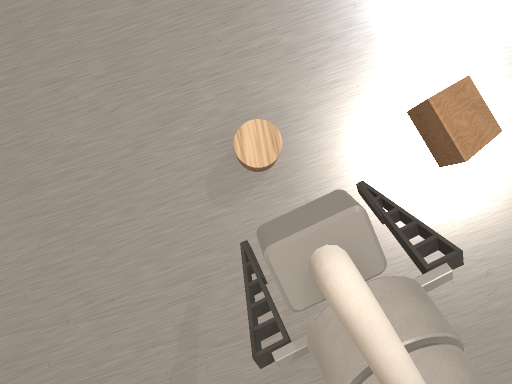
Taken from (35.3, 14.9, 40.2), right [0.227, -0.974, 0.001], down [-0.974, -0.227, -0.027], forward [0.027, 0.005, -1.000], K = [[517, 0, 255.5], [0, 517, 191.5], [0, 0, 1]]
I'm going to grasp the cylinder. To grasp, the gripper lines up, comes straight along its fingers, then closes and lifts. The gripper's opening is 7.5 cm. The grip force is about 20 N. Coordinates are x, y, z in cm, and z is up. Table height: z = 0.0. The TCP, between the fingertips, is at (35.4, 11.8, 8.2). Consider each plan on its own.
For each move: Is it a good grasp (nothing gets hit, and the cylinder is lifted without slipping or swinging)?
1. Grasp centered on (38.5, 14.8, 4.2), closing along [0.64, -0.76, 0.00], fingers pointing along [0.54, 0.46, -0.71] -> No
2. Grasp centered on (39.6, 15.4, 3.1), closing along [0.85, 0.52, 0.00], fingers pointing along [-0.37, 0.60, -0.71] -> Yes
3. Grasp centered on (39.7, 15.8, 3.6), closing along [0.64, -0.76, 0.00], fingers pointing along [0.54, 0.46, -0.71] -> Yes
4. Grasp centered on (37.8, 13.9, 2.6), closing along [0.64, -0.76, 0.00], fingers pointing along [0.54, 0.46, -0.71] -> No
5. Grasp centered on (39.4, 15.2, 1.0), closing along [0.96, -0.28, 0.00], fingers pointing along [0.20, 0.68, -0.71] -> Yes
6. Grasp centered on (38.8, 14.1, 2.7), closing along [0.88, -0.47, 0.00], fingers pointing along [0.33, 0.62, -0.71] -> No
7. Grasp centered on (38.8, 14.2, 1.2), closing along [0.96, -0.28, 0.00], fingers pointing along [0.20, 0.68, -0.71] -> No
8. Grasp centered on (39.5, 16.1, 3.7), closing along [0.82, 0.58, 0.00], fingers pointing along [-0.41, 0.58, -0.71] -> Yes
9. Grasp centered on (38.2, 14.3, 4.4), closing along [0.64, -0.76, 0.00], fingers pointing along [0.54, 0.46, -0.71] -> No
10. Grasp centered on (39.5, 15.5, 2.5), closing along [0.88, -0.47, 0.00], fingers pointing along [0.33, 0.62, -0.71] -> Yes
